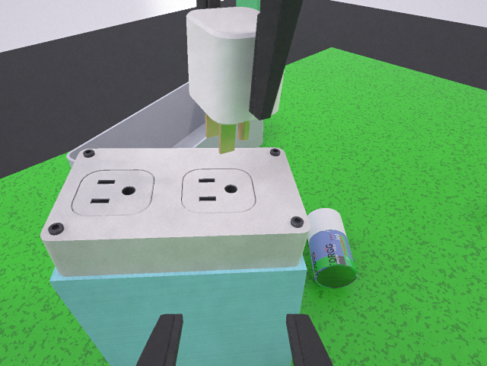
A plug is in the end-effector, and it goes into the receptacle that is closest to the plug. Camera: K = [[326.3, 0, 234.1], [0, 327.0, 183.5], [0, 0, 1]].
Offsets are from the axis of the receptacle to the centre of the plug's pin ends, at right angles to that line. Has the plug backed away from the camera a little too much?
Yes

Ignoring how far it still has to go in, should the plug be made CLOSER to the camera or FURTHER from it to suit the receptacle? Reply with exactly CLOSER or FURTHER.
CLOSER

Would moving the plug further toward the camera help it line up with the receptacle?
Yes

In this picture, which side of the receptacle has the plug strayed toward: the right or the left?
It has strayed toward the right.

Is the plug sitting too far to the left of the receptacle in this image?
No

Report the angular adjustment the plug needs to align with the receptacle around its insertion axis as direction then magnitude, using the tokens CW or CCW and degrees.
CW 23
